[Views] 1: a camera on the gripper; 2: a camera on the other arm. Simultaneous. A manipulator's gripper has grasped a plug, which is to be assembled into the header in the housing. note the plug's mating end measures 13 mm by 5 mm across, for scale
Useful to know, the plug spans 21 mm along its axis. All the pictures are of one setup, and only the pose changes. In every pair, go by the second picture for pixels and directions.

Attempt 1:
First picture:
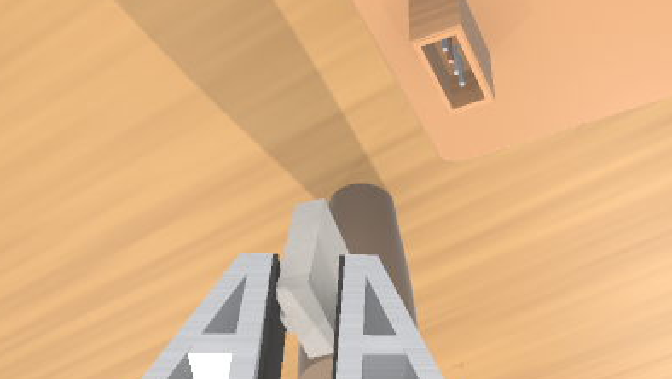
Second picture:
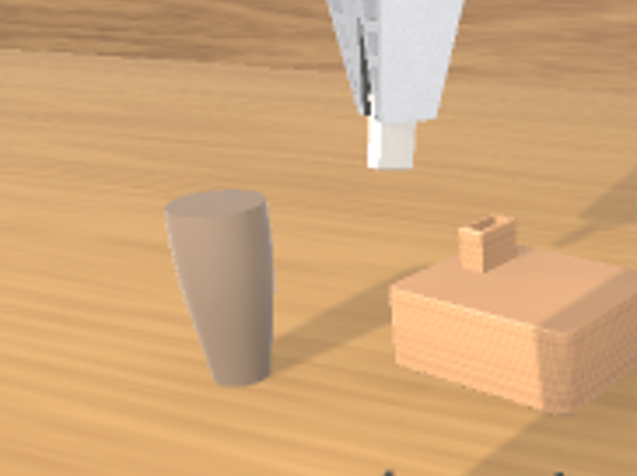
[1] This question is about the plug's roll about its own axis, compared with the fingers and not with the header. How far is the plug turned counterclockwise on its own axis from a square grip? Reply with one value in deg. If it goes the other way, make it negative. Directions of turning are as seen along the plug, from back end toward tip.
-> 19
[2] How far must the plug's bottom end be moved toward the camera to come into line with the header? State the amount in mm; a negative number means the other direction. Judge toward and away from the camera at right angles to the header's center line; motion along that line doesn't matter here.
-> 11.0
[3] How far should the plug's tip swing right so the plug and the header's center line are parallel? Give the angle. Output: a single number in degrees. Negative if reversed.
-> 8

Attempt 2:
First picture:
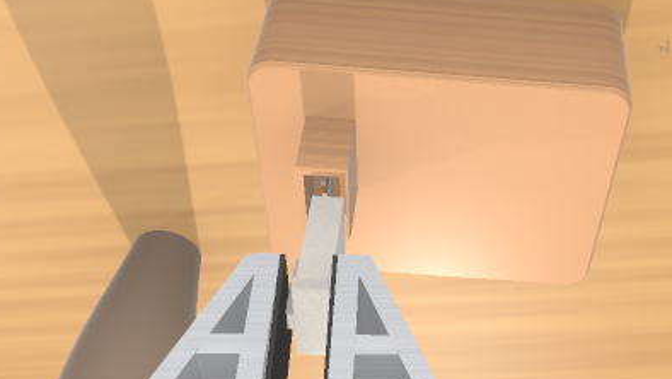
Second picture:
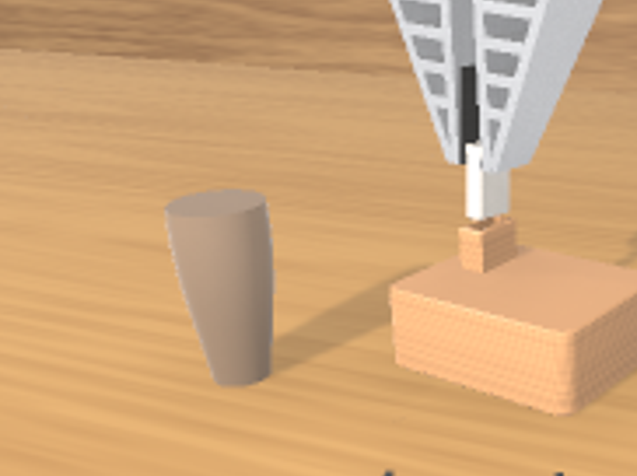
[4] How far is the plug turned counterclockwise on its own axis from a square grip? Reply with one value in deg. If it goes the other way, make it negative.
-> 0
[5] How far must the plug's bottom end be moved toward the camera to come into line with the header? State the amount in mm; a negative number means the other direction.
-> -1.9
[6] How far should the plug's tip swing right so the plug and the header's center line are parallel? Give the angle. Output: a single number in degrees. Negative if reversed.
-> 4

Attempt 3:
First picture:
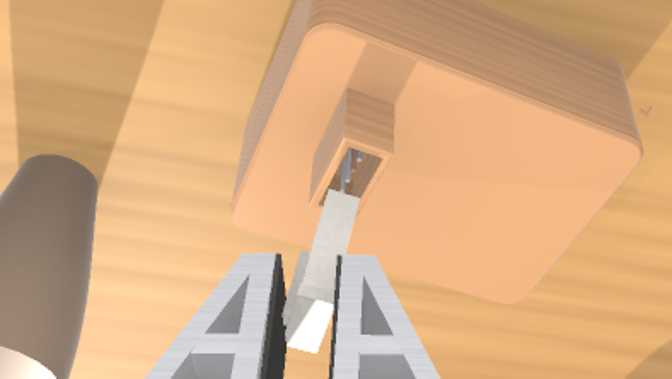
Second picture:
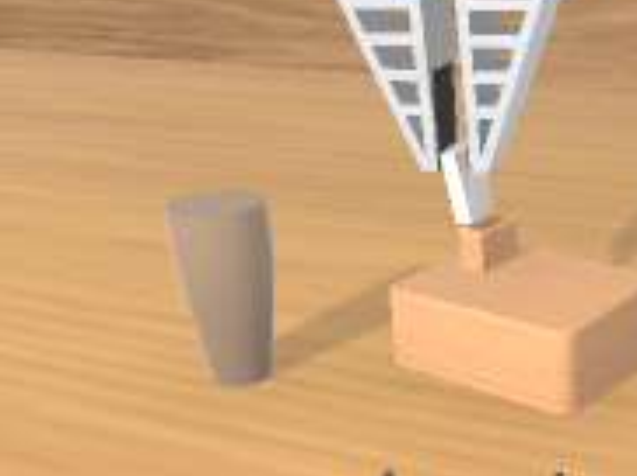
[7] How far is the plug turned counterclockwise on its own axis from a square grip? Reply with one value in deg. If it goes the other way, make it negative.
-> -14
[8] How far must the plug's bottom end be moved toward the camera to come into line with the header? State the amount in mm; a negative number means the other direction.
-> -3.7
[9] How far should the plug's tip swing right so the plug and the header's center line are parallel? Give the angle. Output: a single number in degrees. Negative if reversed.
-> -10

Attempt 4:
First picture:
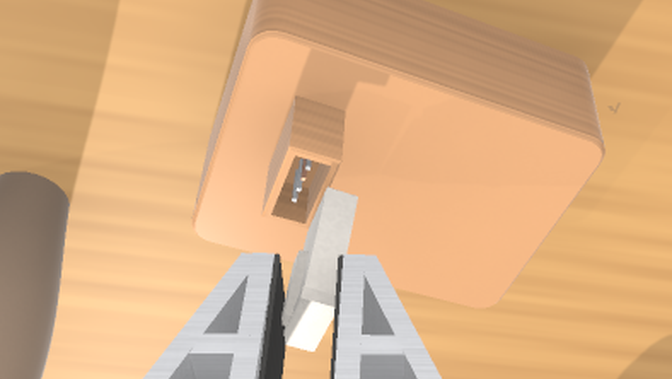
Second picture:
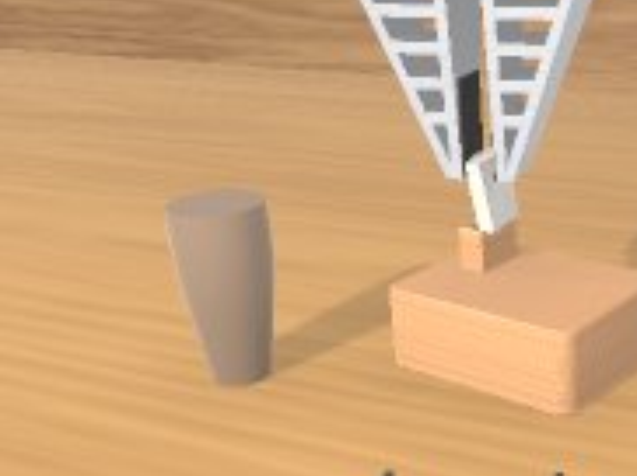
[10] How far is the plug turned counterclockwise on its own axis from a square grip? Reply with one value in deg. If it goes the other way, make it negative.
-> -17
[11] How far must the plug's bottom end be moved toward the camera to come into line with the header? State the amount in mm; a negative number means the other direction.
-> -5.0
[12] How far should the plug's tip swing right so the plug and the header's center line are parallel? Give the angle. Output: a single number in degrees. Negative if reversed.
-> -9

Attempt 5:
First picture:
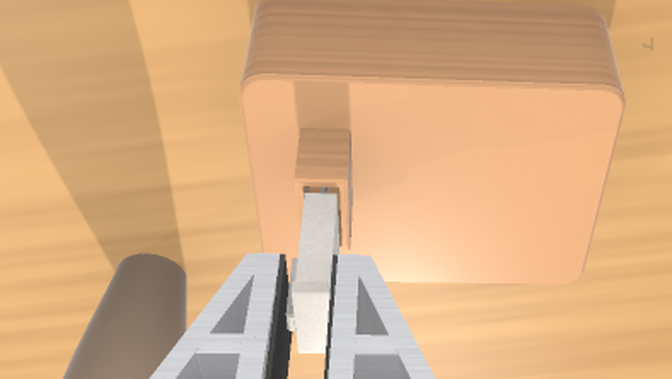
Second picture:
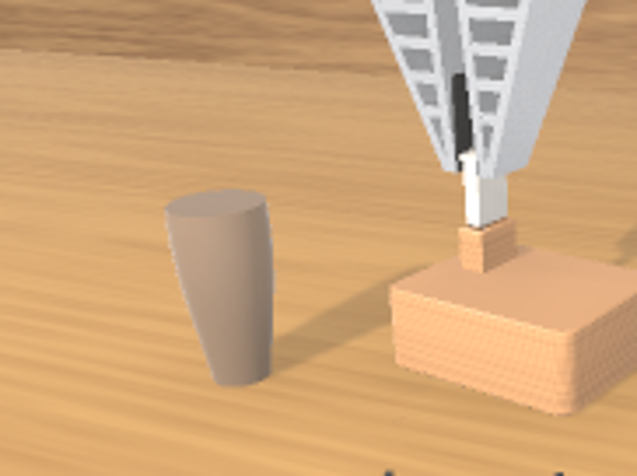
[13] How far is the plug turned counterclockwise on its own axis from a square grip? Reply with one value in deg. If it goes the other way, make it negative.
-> 0
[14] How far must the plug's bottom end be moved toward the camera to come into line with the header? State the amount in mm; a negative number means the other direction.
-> 0.0
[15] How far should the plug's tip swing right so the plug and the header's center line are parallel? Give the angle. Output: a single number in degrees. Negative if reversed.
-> 0

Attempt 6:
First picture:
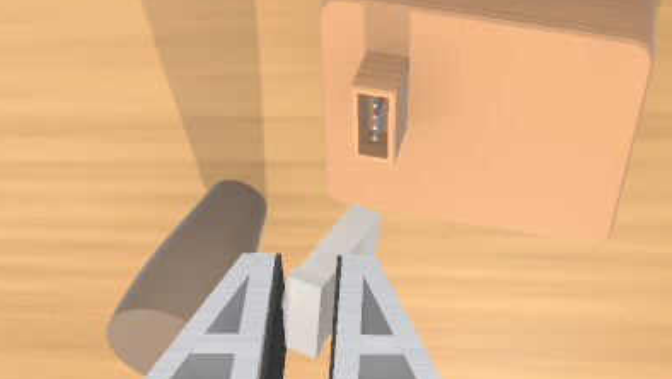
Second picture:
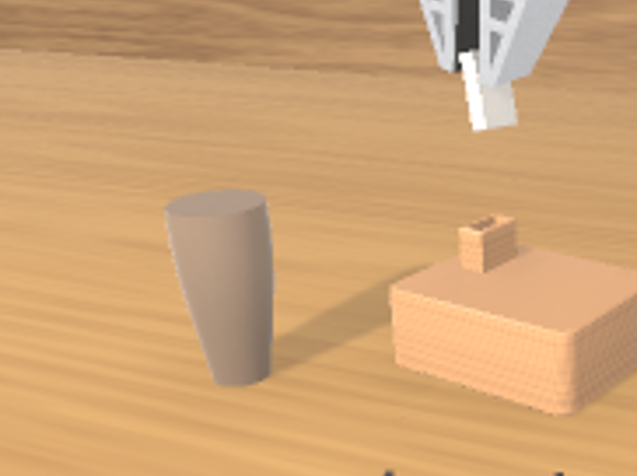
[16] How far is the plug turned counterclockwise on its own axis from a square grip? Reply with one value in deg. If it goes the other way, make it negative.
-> -6
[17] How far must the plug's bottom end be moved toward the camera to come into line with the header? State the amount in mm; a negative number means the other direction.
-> -4.0
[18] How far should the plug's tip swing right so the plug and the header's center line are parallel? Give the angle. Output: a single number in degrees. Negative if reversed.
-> -7
